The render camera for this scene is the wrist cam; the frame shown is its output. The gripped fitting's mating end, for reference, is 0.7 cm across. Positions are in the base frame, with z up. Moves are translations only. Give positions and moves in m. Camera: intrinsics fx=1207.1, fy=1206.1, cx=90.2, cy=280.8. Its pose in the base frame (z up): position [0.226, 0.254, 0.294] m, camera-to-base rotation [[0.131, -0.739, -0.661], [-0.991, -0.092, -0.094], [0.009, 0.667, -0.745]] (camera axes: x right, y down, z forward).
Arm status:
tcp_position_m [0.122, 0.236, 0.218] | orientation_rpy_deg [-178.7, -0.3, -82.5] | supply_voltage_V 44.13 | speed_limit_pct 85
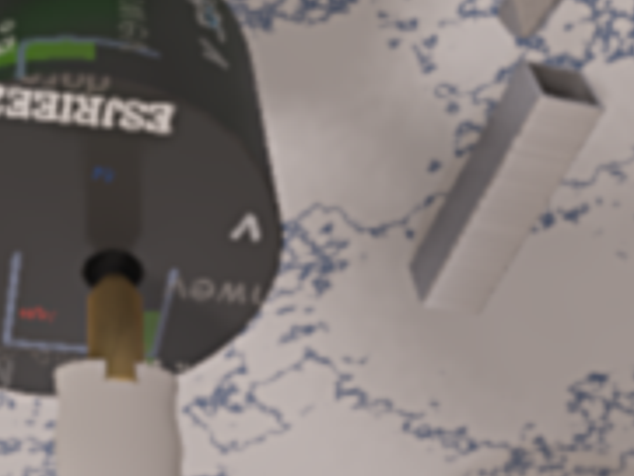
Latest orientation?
[-178.7, -0.3, -82.5]
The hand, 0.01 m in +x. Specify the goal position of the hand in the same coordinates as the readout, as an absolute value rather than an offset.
[0.132, 0.236, 0.218]
